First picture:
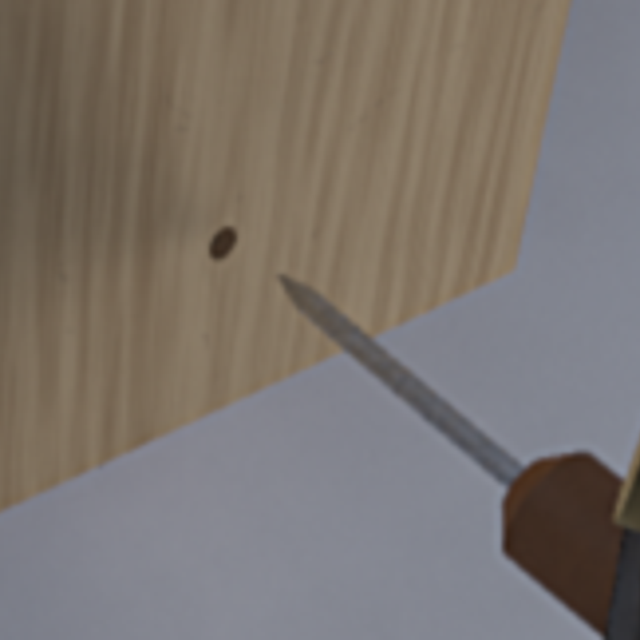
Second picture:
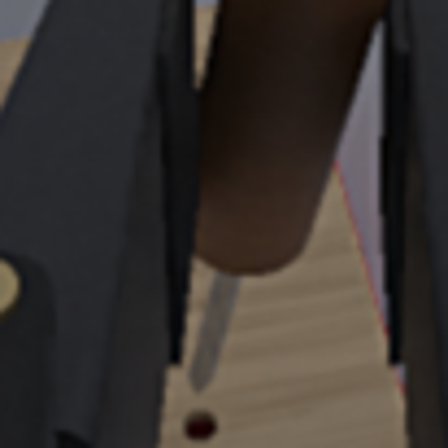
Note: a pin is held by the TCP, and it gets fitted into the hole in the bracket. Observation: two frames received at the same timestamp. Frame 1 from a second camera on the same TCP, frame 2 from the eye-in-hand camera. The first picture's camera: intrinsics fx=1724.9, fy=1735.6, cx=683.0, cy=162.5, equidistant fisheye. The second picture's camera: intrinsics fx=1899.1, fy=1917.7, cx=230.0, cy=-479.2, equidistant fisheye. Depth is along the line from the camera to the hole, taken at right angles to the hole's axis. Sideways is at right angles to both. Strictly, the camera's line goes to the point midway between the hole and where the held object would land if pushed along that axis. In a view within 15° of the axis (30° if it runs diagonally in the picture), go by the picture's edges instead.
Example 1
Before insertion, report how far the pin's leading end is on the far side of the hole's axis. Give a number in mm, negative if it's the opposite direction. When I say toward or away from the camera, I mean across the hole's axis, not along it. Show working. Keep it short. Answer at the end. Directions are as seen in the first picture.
The first picture: tip at (277, 274), hole at (223, 243)
The second picture: tip at (196, 392), hole at (200, 425)
Let g be the gap along the axis, d the offset away from the first picture's camera, and s the offset downward in the first picture
s ≈ -0.2 mm
In the first picture it looks 4.3 mm out along the axis: 0.8 g + 0.6 d = 4.3
In the second picture it looks 0.0 mm across the axis (right is positive): 0.53 d + 0.85 s = 0.0
Solving: g = 5.1 mm, d = 0.3 mm
So: 0.3

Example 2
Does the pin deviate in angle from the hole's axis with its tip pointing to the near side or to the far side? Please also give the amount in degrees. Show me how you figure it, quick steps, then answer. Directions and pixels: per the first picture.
If it were straight, the pin would be seen about 55° from end-on
It's seen about 60° from end-on
Its rear end leans 60 - 55 = 5° to the far side, so its tip points to the near side
So: 5° to the near side

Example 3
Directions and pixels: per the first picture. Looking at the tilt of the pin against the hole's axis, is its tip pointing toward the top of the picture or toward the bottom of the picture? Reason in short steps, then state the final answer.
Tip at (277, 274)
20 mm back along its center line: (488, 454)
If it were straight, that would be at (505, 412)
The difference has a component of 45.6 px toward the bottom of the picture
At about 16.0 px/mm, that's 45.6 / 16.0 = 2.8 mm
Its rear end leans asin(2.8 / 20) = 8° that way, so its tip points toward the top of the picture
So: Up

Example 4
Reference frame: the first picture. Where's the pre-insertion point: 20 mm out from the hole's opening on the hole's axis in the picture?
(439, 376)

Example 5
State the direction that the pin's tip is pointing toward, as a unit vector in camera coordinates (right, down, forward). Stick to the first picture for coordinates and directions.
[-0.76, -0.53, 0.37]

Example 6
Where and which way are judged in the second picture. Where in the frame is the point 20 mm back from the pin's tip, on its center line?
(232, 258)

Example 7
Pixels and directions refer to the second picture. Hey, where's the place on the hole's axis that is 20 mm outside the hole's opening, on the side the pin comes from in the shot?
(185, 300)

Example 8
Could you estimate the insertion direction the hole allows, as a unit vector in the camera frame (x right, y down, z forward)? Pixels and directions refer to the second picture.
[0.03, 0.78, 0.63]

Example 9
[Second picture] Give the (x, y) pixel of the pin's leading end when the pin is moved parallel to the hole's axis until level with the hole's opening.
(199, 421)

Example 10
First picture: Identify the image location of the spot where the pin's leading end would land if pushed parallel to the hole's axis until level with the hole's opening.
(226, 243)

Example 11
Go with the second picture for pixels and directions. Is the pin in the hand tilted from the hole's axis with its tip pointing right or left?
Left

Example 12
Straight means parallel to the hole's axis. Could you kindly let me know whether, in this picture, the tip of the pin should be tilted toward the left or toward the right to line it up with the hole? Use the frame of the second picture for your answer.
The tip should be tilted toward the right.
